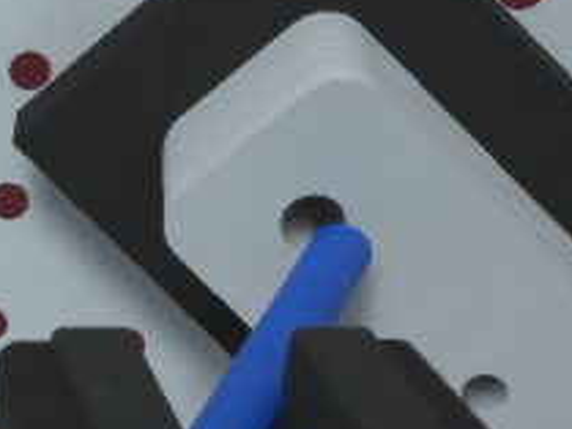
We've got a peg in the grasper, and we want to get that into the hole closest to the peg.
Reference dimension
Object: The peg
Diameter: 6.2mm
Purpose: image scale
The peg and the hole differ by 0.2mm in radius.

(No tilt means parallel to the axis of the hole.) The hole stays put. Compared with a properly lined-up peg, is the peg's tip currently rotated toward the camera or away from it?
The tip is rotated 5° away from the camera.

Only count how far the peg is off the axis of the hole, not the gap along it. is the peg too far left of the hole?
no

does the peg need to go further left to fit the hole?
yes

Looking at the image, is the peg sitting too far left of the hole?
No

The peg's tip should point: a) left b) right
a

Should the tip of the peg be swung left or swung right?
It should be swung left.

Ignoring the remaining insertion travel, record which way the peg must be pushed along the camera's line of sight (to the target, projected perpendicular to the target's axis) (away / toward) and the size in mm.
Toward, 3.1 mm

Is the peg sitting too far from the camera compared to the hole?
Yes

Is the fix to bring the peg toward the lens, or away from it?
Toward the lens, 3.1 mm.
